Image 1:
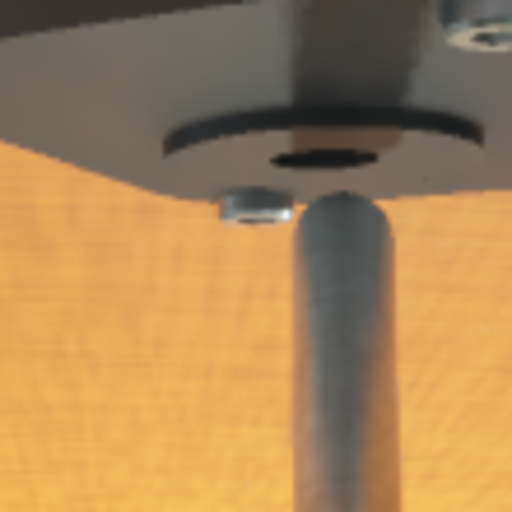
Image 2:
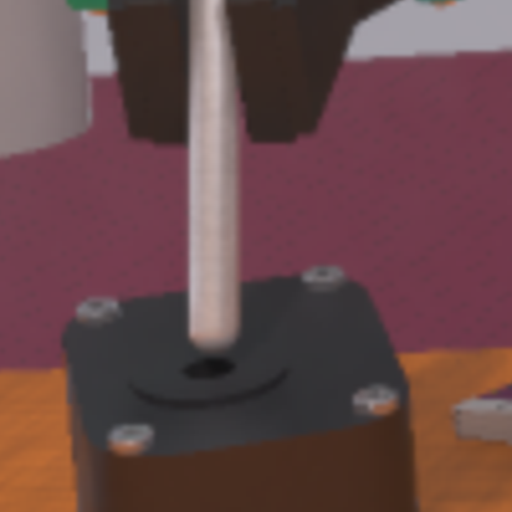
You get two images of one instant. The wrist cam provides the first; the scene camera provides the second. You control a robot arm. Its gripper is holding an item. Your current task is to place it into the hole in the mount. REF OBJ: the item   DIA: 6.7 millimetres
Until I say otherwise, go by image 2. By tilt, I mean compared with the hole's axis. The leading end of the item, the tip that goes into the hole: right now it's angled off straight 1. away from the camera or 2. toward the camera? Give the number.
2
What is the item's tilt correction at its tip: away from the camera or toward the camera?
The tip needs 21° away from the camera.
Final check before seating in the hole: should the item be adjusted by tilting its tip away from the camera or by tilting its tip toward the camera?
It should be adjusted by tilting its tip 21° away from the camera.
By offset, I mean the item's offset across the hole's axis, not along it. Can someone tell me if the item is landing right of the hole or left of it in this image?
It's landing right of it.
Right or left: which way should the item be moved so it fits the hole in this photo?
left
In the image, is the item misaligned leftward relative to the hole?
No
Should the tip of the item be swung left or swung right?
It should be swung right.
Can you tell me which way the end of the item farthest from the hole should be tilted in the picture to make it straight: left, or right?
Left
